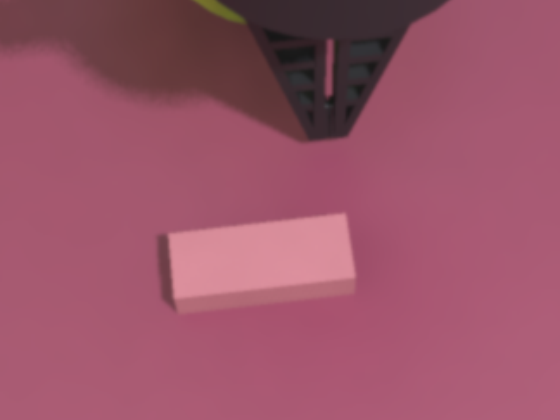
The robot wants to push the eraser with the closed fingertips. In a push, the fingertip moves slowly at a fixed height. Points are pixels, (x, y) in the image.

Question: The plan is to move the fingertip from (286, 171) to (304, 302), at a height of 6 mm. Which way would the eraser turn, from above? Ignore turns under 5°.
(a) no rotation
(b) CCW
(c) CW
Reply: c
